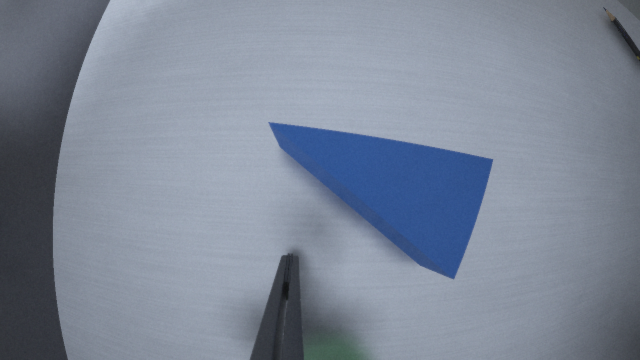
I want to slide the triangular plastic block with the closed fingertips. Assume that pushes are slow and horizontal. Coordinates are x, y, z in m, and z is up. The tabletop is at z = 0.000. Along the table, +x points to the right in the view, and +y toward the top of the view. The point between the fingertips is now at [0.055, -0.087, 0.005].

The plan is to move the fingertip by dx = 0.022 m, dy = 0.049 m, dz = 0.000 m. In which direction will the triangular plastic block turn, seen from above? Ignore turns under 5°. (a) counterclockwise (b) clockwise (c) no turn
b
